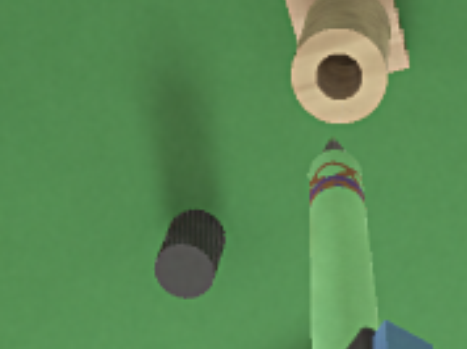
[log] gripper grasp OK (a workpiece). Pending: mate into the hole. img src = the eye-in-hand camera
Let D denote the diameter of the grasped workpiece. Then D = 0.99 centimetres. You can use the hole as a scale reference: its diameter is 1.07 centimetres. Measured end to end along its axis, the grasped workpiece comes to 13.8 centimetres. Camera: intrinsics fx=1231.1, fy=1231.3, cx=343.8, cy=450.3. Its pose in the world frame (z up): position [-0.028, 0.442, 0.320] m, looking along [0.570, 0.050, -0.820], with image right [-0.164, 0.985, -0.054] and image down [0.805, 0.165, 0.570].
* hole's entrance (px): x=339, y=77
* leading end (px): x=332, y=139
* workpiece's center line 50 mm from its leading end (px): x=339, y=236
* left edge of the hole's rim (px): x=315, y=72
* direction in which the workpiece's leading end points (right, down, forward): [-0.03, -0.54, 0.84]
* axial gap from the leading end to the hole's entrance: 35 mm
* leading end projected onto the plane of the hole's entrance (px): x=342, y=82
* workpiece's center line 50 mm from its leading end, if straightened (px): x=314, y=245
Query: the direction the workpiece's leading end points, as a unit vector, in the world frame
[0.05, -0.08, -1.00]
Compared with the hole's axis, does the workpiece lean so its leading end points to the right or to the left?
left
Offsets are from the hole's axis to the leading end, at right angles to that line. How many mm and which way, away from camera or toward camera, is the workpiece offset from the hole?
1 mm away from the camera.
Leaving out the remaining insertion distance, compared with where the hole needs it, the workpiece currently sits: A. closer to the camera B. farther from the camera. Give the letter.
B
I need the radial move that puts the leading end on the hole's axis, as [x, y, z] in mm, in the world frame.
[-1.1, -0.9, 0.0]
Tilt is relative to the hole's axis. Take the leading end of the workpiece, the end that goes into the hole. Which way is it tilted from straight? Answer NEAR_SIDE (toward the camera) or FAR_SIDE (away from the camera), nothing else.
FAR_SIDE
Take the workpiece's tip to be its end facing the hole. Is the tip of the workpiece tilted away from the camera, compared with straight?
Yes
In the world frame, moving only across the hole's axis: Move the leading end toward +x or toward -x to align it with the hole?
-x
